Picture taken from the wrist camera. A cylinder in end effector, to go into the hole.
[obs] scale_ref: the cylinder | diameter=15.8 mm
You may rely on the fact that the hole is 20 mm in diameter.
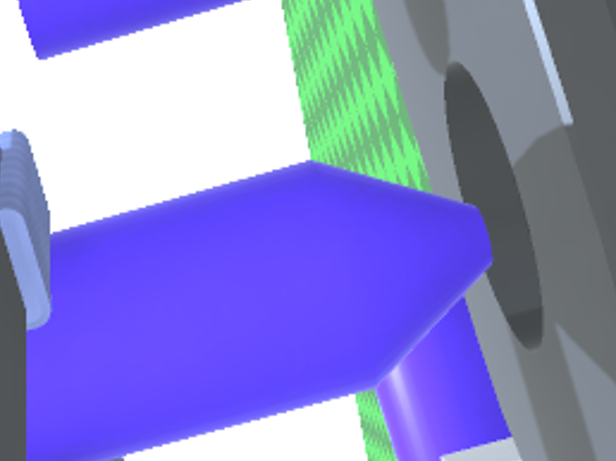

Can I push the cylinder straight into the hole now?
No. Shift the cylinder 1.7 mm toward the top of the picture. Then push it straight in.
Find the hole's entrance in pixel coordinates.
[491, 206]
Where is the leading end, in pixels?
[482, 235]
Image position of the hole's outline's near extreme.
[520, 197]
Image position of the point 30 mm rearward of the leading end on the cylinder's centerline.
[44, 356]
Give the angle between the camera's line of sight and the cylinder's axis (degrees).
80°
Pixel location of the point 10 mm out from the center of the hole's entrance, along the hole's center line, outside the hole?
[343, 247]
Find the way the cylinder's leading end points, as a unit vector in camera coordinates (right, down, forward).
[0.96, -0.27, -0.09]
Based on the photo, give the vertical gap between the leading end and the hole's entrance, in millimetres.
1.2 mm
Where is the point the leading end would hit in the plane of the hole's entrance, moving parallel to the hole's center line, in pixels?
[500, 230]
